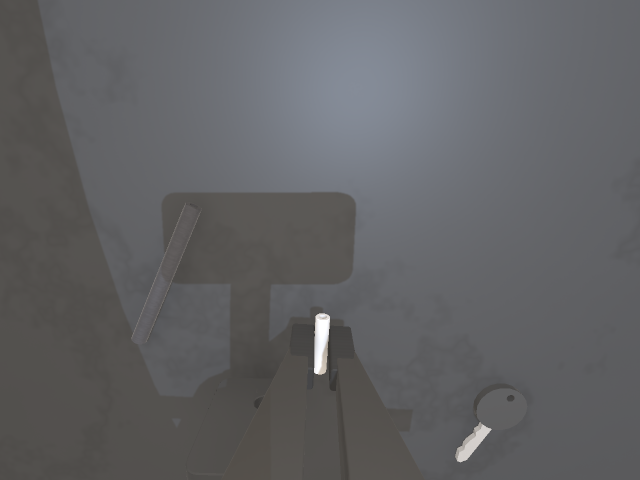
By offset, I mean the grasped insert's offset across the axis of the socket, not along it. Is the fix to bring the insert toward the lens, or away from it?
Toward the lens, 6.8 mm.

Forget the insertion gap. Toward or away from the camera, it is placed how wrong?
Too far away from the camera

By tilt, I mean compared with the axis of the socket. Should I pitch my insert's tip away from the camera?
No.

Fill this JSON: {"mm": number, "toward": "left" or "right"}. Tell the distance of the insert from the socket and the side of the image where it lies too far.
{"mm": 24.5, "toward": "right"}

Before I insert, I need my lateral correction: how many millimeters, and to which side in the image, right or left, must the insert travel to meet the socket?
24.5 mm, left

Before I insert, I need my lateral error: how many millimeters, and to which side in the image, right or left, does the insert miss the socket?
24.5 mm, right

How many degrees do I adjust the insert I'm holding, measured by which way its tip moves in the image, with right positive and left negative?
1.9°

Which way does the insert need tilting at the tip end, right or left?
Right
